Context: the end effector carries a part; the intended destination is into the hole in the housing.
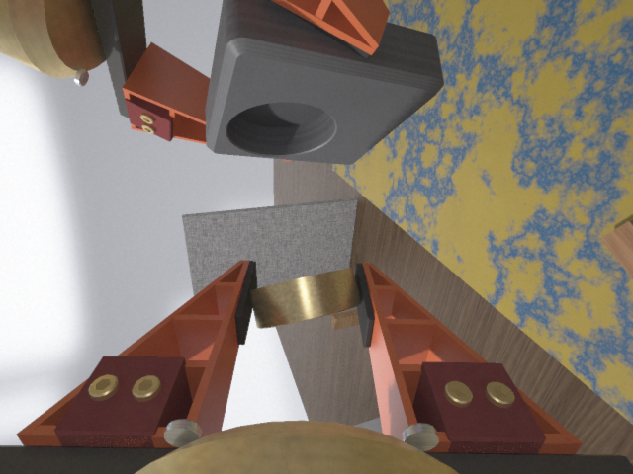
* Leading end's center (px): [301, 279]
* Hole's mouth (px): [282, 133]
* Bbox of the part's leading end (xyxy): [249, 267, 352, 291]
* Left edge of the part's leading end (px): [250, 291]
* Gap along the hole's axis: 46.2 mm
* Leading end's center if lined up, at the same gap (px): [292, 278]
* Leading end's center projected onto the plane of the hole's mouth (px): [291, 146]
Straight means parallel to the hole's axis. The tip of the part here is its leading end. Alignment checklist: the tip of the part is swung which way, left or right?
left
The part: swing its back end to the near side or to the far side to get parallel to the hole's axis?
Near side
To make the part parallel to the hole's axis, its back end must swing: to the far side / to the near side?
Near side
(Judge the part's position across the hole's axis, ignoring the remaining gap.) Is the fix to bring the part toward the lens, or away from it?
Toward the lens, 9.8 mm.
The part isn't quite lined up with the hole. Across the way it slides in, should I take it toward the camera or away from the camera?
toward
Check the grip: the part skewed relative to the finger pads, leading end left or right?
Left
